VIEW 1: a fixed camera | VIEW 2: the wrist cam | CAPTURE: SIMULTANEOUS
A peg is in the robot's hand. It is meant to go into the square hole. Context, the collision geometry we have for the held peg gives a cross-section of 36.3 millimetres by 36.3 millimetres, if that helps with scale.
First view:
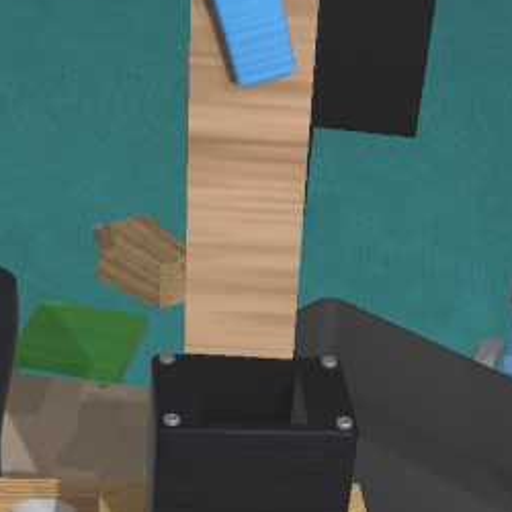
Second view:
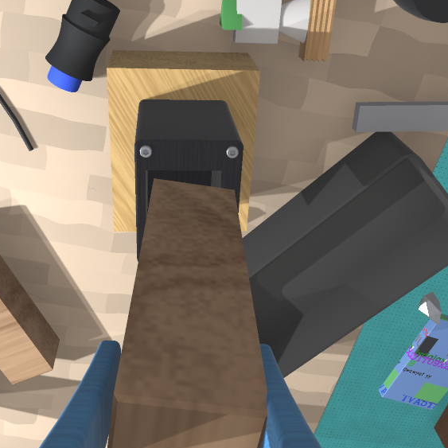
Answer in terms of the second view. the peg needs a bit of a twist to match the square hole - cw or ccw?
ccw
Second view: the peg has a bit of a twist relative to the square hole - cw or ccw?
cw
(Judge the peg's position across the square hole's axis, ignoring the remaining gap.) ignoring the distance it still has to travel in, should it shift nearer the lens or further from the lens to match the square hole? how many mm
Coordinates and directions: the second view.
further from the lens, 4.9 mm
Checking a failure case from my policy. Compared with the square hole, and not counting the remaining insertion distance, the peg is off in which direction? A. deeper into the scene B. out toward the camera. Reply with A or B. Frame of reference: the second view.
B
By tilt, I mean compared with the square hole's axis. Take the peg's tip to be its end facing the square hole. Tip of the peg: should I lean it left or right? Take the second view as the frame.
Left.
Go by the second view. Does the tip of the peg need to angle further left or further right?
Further left
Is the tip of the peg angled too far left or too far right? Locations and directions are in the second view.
Too far right
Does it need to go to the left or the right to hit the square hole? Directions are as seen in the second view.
left
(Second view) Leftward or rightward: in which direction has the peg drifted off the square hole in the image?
Rightward
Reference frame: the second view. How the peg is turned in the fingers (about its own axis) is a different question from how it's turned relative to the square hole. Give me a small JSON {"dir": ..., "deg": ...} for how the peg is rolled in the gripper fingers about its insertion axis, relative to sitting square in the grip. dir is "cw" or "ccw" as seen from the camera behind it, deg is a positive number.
{"dir": "cw", "deg": 7}
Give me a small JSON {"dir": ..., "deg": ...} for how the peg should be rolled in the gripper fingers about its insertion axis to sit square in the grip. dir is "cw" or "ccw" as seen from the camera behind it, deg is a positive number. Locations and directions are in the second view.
{"dir": "ccw", "deg": 7}
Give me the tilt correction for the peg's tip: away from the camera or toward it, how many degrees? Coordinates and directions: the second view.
Toward the camera, 3°
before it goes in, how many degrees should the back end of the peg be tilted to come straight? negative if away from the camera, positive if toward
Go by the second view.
-3°
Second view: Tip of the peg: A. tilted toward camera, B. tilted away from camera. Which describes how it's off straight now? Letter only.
B
